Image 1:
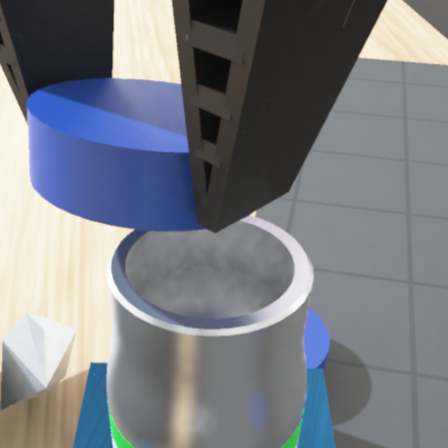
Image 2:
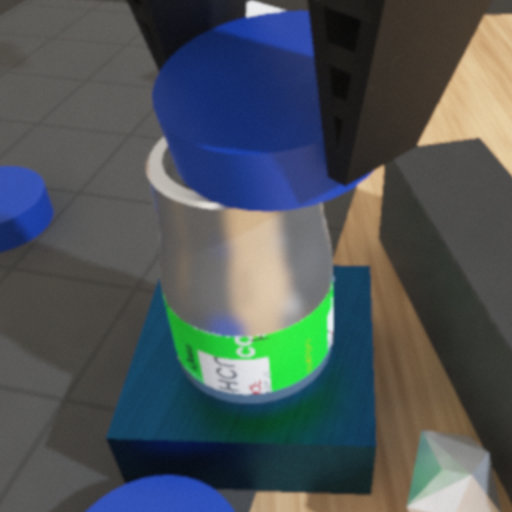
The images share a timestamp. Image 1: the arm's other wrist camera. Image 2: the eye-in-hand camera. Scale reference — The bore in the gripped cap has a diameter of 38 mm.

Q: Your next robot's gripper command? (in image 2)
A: Tilt the gripped cap's upper end 6.7° right and 7.8° farther from the camera, pivoting on its lower end. Shift the gripped cap 9.9 mm left and 11.4 mm farther from the camera. Then slide it straight on.
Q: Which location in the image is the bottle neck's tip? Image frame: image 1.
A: (210, 262)
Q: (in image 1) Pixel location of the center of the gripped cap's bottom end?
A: (148, 181)
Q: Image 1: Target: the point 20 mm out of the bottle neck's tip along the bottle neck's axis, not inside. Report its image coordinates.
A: (213, 161)
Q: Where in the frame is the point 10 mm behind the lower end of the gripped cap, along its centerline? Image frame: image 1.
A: (152, 125)
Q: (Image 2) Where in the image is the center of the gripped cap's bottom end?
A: (282, 133)
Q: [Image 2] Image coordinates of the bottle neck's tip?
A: (234, 154)
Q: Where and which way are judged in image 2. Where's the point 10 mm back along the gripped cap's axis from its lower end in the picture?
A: (274, 87)
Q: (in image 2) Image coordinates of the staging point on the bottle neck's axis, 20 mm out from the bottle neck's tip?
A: (224, 62)
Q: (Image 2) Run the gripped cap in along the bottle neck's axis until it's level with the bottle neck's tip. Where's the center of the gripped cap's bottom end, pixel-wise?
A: (285, 181)
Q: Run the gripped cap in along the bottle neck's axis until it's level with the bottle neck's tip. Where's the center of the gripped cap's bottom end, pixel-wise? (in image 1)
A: (150, 231)
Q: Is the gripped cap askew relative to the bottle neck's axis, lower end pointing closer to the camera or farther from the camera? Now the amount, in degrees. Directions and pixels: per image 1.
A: Closer, 8.4°
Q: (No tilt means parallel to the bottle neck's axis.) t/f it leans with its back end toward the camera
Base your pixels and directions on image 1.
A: false
